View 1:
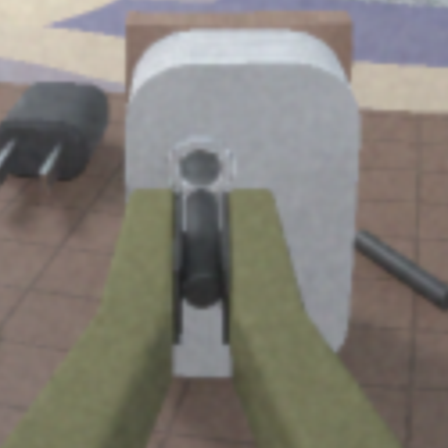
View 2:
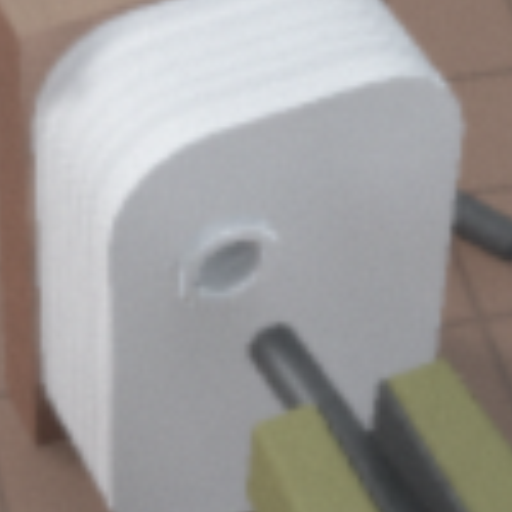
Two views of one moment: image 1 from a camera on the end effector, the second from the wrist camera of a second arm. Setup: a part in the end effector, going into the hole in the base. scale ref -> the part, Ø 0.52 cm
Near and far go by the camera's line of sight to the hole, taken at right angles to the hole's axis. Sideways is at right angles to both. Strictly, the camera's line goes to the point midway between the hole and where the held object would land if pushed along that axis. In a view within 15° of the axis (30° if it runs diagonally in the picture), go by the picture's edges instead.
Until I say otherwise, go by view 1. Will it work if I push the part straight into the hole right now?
No. Swing the part's back end 6° further from the camera, pivoting on its tip. Move the part 1.9 mm nearer to the camera. Then guide it straight in.
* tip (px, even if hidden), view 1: (201, 203)
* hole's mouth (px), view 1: (200, 170)
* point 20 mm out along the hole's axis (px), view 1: (200, 225)
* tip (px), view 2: (269, 341)
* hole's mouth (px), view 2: (231, 269)
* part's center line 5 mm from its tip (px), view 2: (293, 374)
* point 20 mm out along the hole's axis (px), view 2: (323, 413)
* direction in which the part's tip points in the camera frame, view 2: [-0.36, -0.59, 0.73]
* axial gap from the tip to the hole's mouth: 8.5 mm
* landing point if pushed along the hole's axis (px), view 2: (231, 282)
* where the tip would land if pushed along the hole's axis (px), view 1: (201, 180)
